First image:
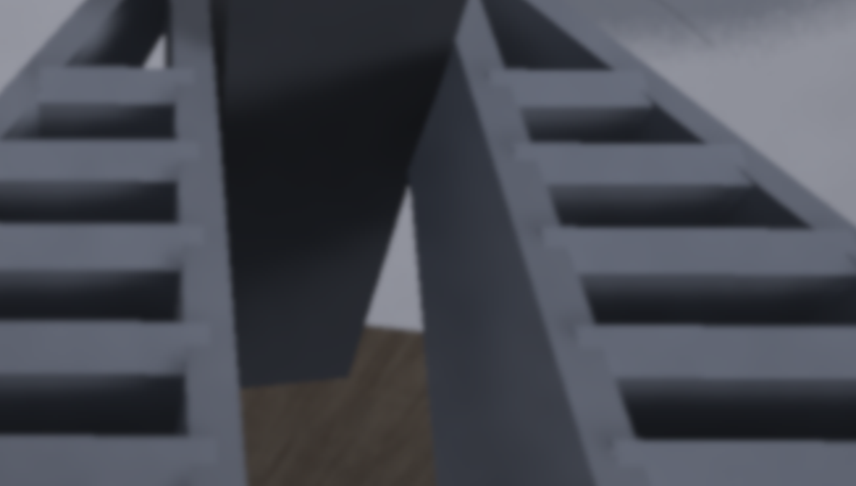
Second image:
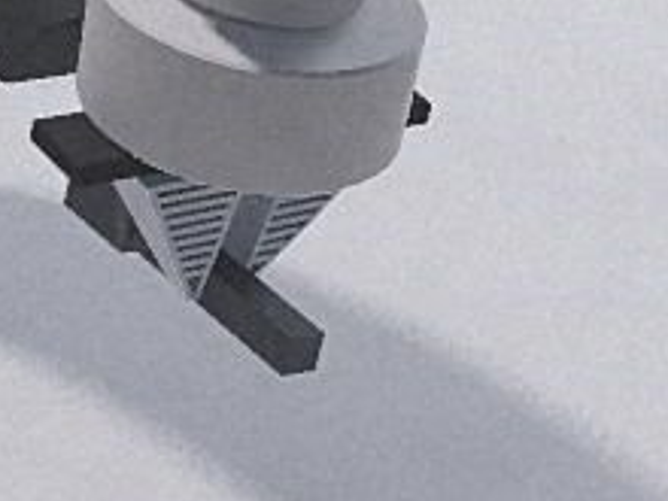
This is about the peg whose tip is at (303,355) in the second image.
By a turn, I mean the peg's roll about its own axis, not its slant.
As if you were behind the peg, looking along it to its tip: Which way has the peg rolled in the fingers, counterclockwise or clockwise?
counterclockwise

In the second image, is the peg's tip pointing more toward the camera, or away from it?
toward

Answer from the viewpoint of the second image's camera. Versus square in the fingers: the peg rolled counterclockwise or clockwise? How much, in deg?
clockwise, 5 deg

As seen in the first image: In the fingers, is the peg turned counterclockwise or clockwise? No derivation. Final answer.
counterclockwise
